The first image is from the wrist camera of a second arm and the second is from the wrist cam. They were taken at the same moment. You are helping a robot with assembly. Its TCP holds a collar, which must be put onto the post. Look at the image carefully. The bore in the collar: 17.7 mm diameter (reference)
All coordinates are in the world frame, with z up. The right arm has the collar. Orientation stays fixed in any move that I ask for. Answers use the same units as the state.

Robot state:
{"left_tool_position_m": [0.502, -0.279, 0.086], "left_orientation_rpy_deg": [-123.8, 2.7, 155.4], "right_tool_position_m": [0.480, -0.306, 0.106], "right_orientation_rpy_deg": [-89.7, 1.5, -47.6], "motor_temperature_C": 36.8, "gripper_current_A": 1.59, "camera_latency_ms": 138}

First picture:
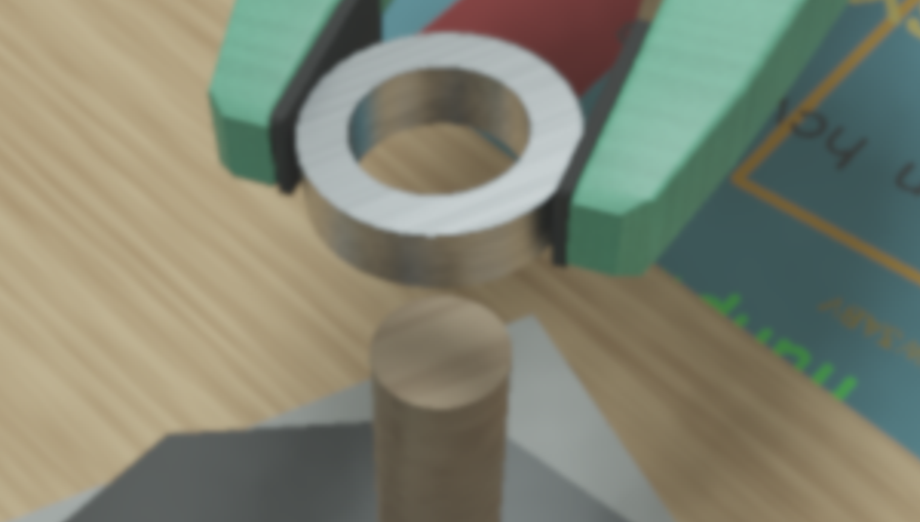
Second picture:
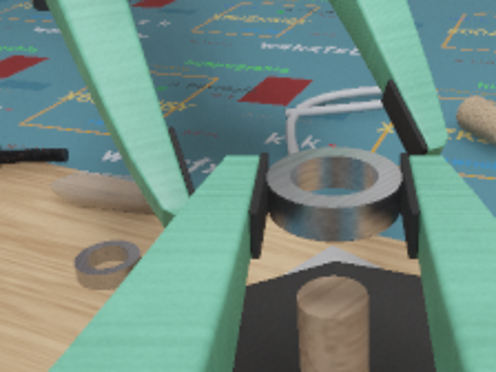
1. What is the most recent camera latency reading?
138 ms
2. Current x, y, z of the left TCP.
[0.502, -0.279, 0.086]
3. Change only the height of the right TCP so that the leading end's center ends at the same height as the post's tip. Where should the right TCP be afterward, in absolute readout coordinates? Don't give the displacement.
[0.480, -0.306, 0.083]
